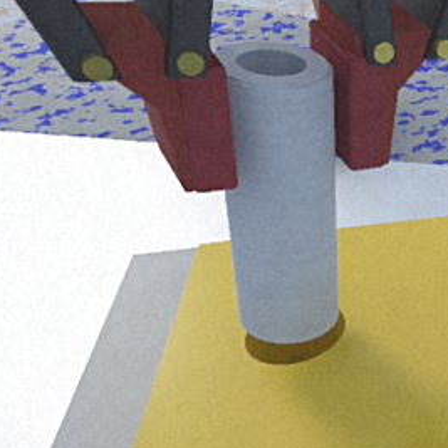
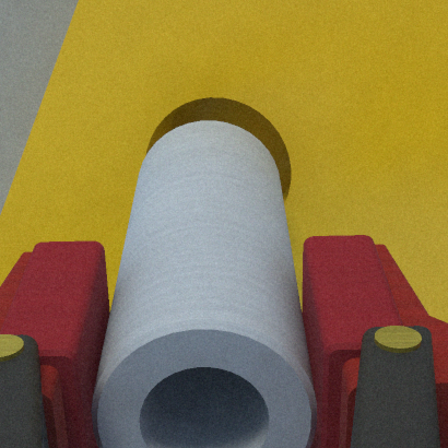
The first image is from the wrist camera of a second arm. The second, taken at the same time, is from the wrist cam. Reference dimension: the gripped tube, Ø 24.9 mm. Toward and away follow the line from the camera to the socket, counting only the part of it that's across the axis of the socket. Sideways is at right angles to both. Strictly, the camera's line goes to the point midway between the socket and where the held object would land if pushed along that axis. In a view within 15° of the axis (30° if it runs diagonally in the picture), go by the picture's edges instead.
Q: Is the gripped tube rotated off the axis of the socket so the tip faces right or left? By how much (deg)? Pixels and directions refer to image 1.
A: Left, 11.2°

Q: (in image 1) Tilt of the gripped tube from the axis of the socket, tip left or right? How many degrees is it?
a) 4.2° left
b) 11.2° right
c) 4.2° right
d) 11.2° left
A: d

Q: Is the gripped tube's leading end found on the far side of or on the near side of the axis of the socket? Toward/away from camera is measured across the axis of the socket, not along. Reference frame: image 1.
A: Near side

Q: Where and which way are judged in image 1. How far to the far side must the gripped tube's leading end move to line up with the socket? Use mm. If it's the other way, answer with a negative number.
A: 1.2
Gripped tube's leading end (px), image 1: (290, 313)
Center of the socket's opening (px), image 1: (295, 331)
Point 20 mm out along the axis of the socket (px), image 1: (275, 275)
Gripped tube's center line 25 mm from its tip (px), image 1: (284, 237)
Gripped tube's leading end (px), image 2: (209, 190)
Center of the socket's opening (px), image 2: (217, 172)
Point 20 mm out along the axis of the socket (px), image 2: (194, 205)
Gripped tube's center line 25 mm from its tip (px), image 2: (208, 249)
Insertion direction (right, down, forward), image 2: [0.17, -0.40, 0.90]
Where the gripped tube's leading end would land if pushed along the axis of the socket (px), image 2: (217, 178)
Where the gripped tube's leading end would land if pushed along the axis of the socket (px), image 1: (297, 333)

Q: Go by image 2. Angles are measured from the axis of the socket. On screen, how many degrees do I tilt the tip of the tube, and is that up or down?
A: 4.1°, down

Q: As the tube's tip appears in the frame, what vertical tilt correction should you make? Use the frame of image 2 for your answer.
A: Tip tilted down

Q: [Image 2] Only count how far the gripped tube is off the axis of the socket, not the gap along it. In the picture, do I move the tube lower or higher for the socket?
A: Move it higher in the picture.

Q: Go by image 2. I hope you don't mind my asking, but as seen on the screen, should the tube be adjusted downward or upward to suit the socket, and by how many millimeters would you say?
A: Upward, 1.2 mm
